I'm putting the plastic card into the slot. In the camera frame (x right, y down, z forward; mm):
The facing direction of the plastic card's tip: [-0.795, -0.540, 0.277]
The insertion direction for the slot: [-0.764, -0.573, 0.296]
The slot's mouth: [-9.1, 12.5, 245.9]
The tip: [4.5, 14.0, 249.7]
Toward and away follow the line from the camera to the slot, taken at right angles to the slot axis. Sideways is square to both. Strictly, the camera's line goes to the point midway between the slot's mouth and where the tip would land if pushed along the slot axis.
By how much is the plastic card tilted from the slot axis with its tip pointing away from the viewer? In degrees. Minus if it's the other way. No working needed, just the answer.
-1
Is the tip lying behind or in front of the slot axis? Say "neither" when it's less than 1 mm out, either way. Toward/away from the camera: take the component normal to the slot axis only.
Behind
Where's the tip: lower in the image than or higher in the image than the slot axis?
Higher
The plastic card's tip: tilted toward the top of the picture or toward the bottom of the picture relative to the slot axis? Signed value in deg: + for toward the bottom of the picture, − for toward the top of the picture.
3
